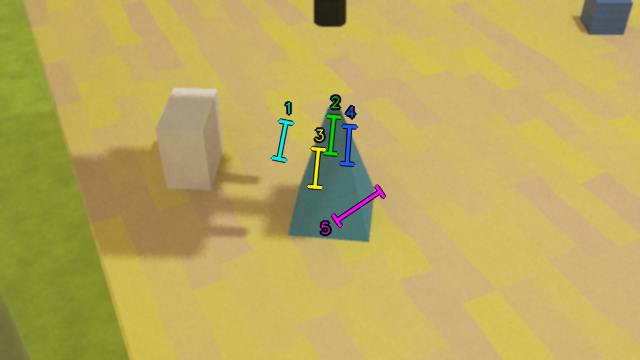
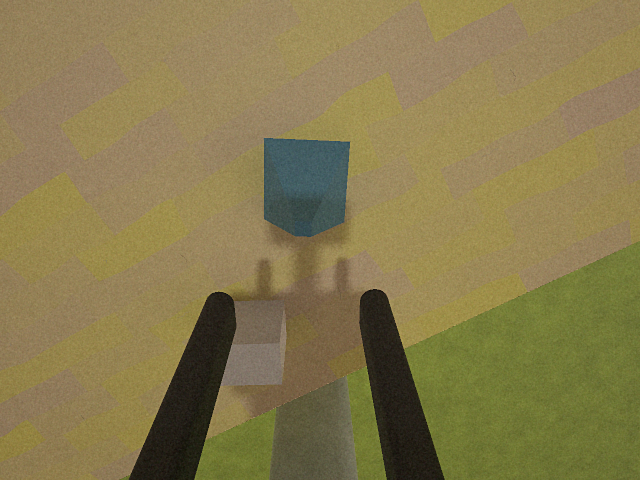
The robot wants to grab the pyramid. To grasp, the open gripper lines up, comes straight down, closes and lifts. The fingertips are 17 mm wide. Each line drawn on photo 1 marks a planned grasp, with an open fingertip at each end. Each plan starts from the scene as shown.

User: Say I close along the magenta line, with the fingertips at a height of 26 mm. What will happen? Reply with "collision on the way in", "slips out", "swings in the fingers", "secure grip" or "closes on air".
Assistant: slips out

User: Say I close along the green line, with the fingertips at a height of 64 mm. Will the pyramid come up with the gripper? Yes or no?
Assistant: Yes

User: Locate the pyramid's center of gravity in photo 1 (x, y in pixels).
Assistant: (333, 184)

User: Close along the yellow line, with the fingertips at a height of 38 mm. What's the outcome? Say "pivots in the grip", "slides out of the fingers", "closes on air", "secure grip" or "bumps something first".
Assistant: secure grip

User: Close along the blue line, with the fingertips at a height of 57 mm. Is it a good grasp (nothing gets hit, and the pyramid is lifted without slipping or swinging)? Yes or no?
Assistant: Yes
